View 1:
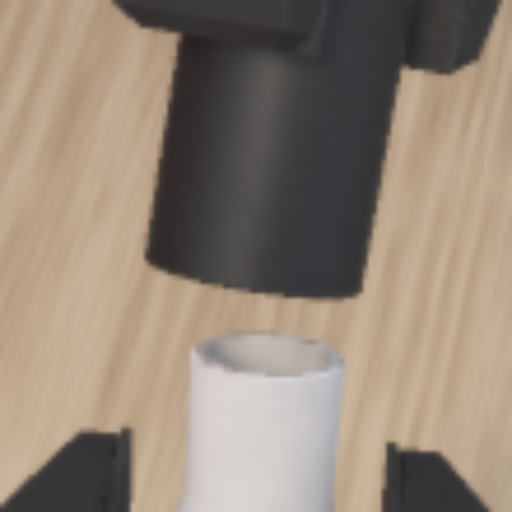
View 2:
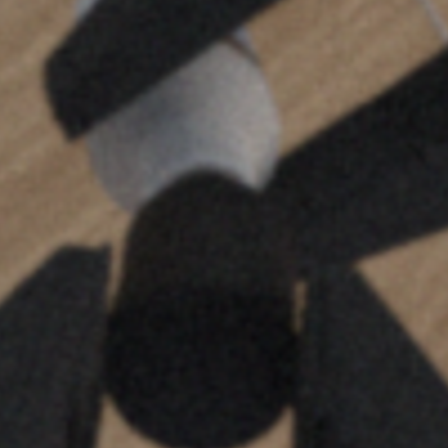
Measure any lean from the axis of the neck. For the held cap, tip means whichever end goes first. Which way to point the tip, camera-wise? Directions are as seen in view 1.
Away from the camera.
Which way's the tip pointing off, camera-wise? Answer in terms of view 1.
Toward the camera.
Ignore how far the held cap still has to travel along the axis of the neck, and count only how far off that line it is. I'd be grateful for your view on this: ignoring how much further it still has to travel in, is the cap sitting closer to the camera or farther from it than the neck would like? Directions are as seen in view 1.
farther
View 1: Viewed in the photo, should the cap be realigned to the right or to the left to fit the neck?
Right
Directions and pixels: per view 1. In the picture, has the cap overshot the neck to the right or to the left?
It has overshot to the left.
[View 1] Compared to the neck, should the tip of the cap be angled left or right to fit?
Right.
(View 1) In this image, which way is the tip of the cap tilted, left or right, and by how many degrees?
Left, 5 degrees
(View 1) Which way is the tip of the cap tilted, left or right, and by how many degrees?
Left, 5 degrees
